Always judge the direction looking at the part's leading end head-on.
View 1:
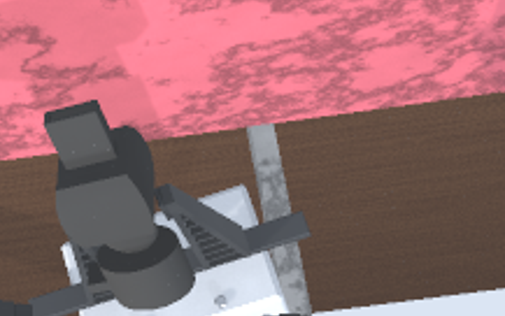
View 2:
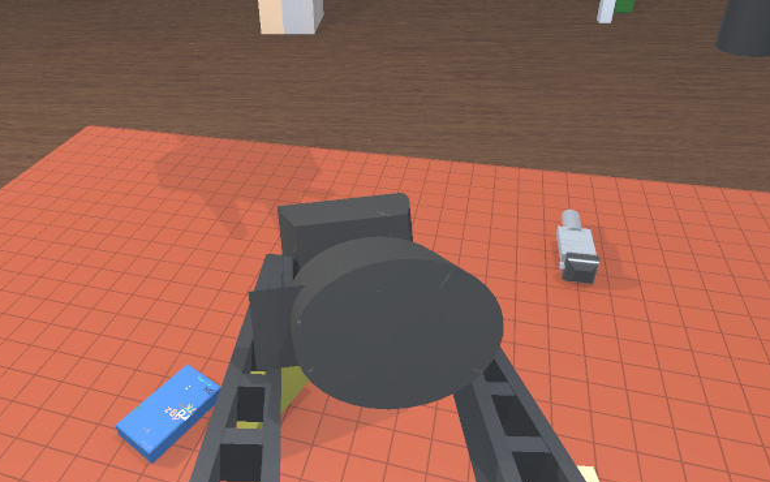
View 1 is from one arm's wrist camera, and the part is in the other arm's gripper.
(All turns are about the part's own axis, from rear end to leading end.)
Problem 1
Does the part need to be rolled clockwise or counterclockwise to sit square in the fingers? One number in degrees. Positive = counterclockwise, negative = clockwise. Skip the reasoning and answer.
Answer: +9
